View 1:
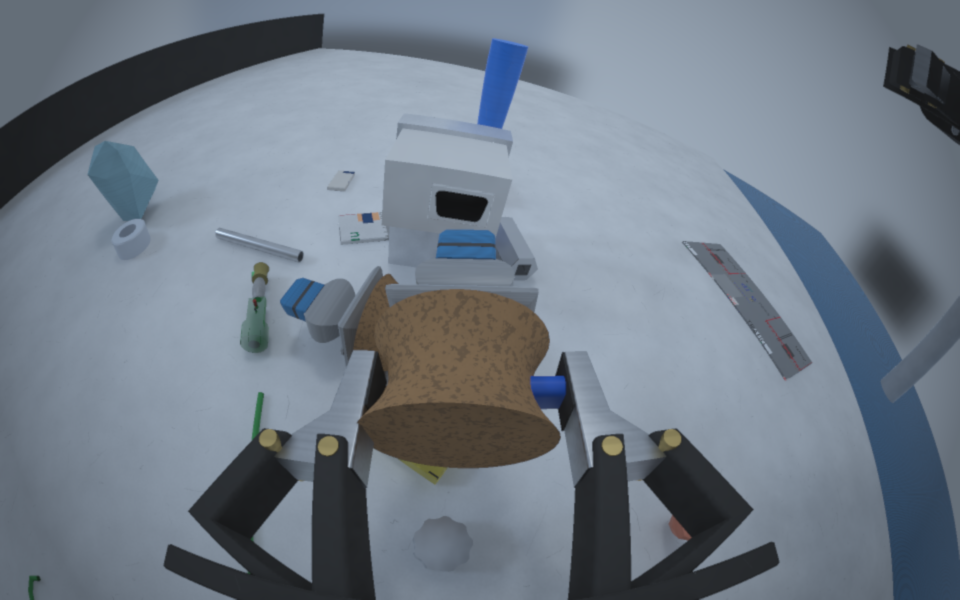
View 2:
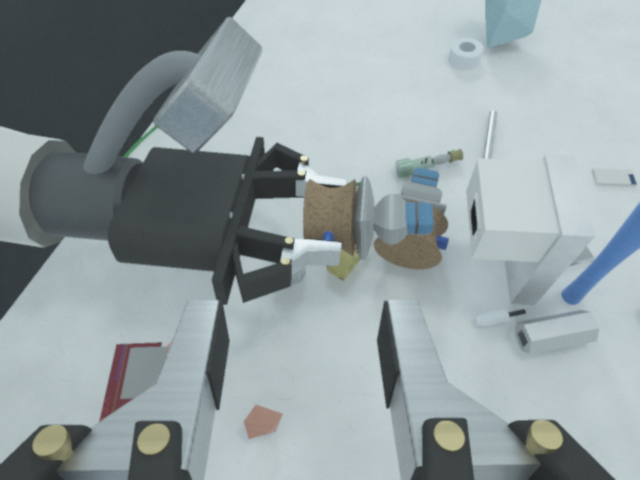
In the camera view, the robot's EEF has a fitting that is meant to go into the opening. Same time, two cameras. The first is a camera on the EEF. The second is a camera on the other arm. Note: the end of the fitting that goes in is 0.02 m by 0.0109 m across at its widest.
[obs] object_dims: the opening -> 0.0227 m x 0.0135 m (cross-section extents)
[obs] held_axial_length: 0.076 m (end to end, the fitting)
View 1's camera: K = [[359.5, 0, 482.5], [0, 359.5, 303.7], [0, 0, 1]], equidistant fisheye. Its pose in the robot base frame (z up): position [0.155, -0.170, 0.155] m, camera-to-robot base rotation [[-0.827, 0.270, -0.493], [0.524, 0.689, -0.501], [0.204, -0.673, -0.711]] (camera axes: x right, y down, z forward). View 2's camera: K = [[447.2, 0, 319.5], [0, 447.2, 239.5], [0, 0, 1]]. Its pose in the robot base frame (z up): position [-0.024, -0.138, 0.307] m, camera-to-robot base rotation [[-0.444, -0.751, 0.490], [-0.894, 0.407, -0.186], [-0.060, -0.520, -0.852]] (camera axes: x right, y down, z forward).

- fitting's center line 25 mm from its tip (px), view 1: (464, 288)
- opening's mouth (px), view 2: (473, 218)
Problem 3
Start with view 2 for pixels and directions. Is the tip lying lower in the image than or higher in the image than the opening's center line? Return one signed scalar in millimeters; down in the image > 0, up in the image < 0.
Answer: 1.7
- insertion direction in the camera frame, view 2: [0.99, 0.05, -0.10]
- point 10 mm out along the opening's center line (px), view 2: (457, 217)
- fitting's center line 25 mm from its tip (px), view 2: (390, 218)
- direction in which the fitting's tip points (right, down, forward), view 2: [0.99, 0.03, -0.14]
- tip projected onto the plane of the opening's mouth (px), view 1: (469, 204)
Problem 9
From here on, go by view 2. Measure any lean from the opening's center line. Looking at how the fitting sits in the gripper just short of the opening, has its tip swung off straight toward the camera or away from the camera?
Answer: Its tip has swung 2.3° toward the camera.
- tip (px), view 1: (467, 239)
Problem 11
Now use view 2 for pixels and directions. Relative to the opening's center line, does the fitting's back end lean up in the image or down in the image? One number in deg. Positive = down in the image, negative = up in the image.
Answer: 1.4
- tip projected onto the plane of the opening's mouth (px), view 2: (475, 221)
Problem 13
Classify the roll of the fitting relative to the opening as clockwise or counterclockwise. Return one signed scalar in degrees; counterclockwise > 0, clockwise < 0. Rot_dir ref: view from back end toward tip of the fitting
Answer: 10.2
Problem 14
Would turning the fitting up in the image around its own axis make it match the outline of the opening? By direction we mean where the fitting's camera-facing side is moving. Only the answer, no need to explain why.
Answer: no
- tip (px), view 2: (432, 219)
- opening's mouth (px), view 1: (460, 206)
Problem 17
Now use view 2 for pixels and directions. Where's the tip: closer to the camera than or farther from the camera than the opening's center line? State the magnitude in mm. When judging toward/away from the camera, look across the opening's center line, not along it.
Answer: 3.7 mm closer
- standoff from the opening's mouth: 25.5 mm
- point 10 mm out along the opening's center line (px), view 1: (459, 219)
